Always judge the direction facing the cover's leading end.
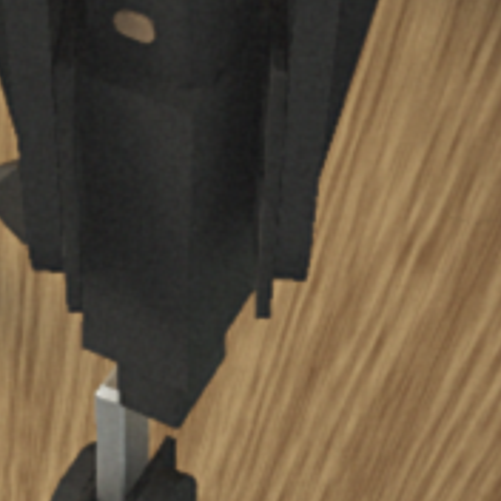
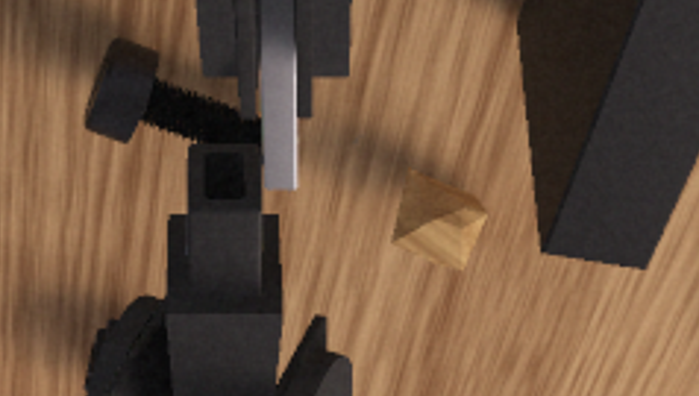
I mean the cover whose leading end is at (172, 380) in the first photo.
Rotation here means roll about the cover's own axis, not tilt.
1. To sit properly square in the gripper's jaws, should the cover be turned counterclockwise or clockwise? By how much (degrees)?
Clockwise, 26 degrees
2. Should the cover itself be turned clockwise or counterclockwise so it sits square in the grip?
Clockwise
